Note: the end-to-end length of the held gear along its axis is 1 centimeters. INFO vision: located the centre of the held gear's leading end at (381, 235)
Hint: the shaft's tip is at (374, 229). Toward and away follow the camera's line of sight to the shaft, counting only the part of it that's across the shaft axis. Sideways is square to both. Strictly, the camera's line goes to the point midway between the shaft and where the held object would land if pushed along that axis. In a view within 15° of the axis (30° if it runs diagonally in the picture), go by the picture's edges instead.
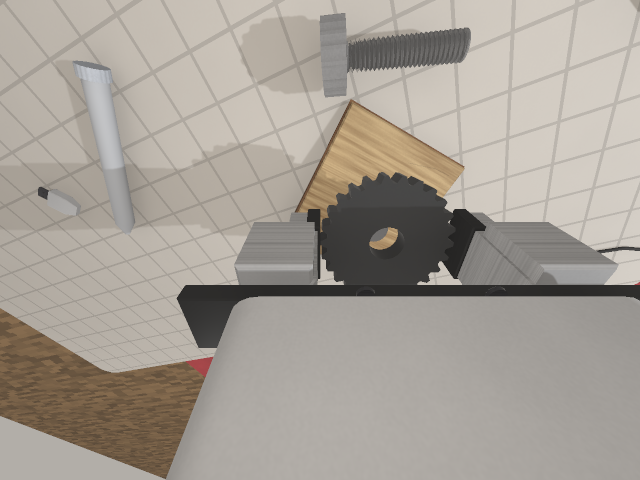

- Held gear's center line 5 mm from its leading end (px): (384, 239)
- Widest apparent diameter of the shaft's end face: 28 px
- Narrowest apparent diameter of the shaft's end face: 24 px
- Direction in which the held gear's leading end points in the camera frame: [0.00, -0.41, 0.91]
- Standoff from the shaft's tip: 9 mm
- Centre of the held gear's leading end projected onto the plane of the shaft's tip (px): (377, 227)
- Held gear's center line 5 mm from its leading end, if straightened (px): (384, 240)
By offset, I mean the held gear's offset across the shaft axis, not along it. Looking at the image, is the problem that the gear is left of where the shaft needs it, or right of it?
It's right of it.
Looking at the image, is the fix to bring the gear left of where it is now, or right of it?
The fix is to bring it left.
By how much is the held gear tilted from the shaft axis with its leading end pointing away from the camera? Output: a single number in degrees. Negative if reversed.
4
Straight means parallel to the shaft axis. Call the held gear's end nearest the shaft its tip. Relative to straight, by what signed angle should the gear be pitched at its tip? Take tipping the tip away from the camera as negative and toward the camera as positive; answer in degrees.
+4°
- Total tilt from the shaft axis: 4°
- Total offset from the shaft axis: 2 mm
